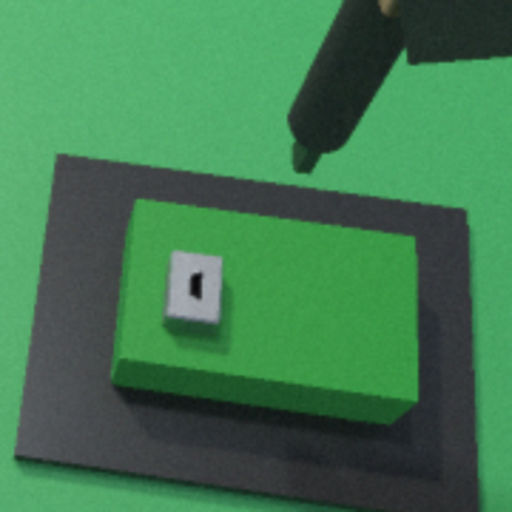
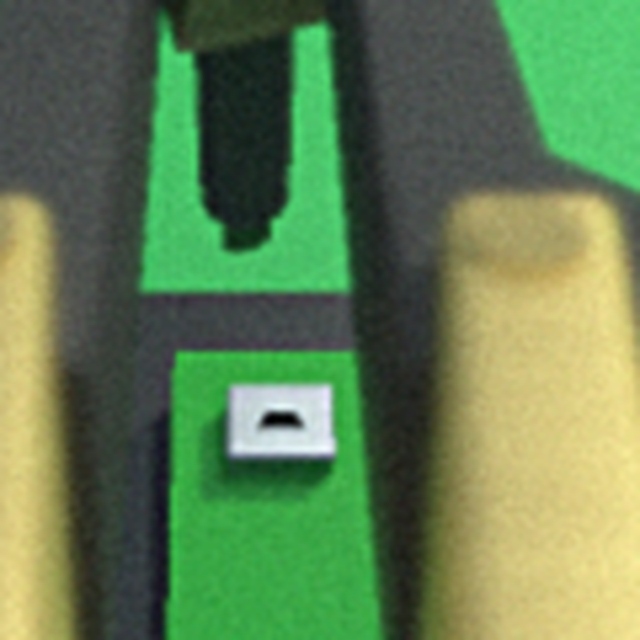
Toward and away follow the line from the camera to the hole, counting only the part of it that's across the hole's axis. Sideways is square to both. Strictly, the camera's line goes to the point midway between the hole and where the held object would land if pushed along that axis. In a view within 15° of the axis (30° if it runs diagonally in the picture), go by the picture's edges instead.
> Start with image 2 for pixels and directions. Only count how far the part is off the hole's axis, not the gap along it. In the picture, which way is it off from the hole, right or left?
left
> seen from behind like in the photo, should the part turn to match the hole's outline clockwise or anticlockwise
clockwise
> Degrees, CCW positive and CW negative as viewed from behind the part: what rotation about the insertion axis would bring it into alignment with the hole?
-14°
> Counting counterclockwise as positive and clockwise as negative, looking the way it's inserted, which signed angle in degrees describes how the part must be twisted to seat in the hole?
-14°
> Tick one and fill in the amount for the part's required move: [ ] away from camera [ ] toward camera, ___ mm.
Away from camera, 3.9 mm
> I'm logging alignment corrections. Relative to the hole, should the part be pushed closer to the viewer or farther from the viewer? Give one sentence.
It should be pushed farther from the viewer.
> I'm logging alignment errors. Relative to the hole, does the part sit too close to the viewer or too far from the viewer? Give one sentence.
It sits too close to the viewer.
